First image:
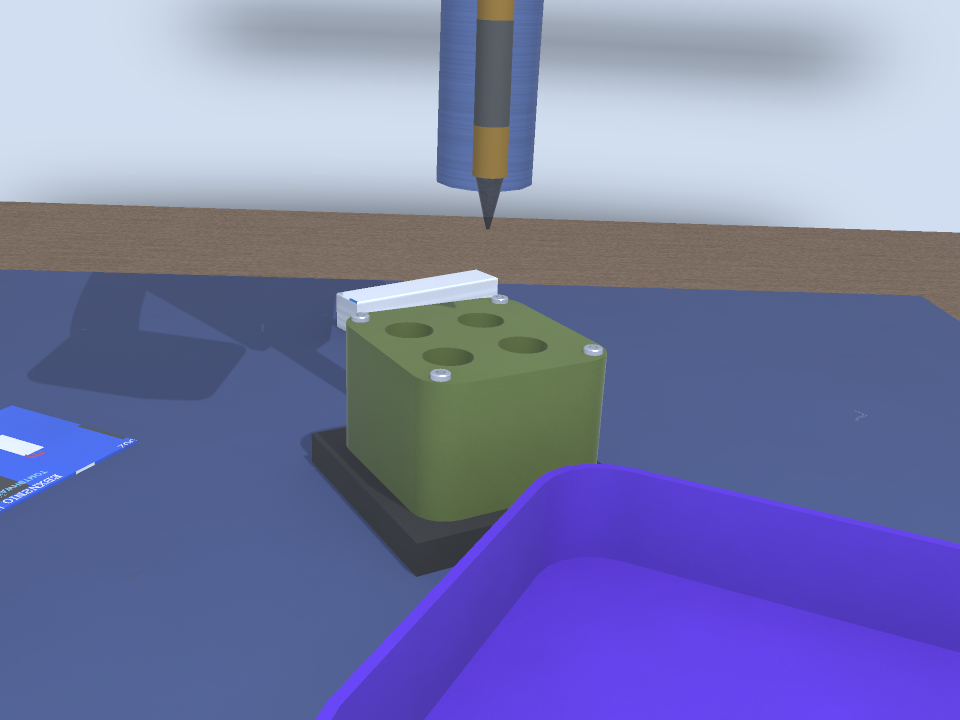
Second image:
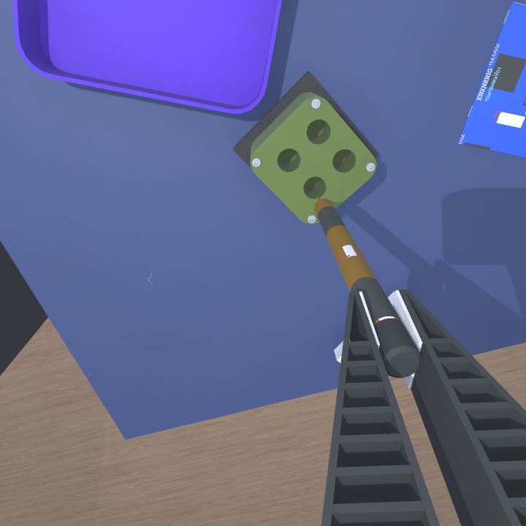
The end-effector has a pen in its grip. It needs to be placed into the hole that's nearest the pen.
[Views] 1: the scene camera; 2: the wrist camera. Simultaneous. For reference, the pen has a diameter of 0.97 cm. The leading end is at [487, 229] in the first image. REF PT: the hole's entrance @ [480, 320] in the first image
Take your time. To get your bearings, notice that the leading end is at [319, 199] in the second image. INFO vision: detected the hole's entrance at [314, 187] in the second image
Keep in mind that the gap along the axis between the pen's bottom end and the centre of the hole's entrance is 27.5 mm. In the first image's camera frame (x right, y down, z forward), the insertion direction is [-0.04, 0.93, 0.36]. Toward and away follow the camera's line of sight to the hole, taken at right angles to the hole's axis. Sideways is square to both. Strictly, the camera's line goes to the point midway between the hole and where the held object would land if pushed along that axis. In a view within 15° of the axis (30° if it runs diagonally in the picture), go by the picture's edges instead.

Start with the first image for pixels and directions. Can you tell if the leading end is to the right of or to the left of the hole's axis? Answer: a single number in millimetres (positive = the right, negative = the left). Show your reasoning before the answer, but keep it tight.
Leading end at [487, 229], hole at [480, 320]
Gap along the axis ≈ 27.5 mm
Pushed straight in, it lands at [483, 321]
Its miss has a component of 2.8 px to the right
Scale that way ≈ 3.43 px/mm
Offset = 2.8 / 3.43 = 0.8 mm
Answer: 0.8
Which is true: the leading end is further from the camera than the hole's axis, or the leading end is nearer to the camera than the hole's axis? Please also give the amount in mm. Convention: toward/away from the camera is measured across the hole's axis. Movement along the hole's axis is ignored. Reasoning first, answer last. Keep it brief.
The first image: leading end at [487, 229], hole at [480, 320]
The second image: leading end at [319, 199], hole at [314, 187]
Let g be the gap along the axis, d the offset away from the first image's camera, and s the offset to the right in the first image
s ≈ 0.8 mm
In the first image it looks 25.6 mm out along the axis: 0.95 g + 0.31 d = 25.6
In the second image it looks 6.5 mm out along the axis: 0.3 g + 0.93 d - 0.23 s = 6.5
Solving: g = 27.5 mm, d = -1.7 mm
Answer: 1.7 mm nearer
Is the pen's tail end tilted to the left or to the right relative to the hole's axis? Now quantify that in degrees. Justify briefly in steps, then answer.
Leading end at [487, 229]
50 mm back along its center line: [494, 42]
If it were straight, that would be at [496, 42]
The difference has a component of 1.9 px to the left
At about 3.8 px/mm, that's 1.9 / 3.8 = 0.5 mm
Its tail end leans asin(0.5 / 50) = 1° that way, so its leading end points to the right
Answer: 1 deg left
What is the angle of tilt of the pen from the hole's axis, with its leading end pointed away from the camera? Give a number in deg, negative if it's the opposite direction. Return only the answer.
0
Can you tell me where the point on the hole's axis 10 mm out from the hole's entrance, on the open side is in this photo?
[482, 287]
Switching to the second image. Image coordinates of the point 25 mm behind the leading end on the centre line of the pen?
[326, 213]
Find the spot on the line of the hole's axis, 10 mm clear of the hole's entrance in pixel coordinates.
[316, 192]
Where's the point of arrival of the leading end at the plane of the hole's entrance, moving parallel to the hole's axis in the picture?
[313, 185]
